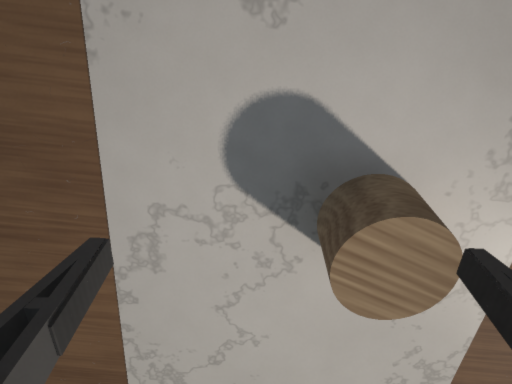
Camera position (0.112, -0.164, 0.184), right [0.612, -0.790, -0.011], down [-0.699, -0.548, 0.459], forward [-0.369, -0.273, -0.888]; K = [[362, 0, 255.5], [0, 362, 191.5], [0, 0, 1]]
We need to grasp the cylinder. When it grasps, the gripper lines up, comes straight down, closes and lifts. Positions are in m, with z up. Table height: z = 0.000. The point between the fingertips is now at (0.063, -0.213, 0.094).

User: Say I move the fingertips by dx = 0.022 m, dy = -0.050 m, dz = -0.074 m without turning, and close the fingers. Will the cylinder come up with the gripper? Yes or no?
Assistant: No

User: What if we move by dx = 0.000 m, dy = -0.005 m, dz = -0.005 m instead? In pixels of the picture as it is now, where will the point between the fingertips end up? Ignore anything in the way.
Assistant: (297, 254)

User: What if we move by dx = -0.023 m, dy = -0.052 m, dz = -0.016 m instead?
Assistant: (345, 331)

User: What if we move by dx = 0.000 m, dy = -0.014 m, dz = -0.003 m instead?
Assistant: (318, 271)

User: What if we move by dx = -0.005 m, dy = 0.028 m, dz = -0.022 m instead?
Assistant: (211, 185)

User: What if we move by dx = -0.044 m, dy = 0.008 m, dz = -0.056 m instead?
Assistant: (208, 233)

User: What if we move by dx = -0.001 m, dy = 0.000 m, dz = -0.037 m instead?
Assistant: (279, 200)

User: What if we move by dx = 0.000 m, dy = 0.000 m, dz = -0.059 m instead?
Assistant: (278, 175)

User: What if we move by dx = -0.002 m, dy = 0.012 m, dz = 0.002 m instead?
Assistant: (249, 243)
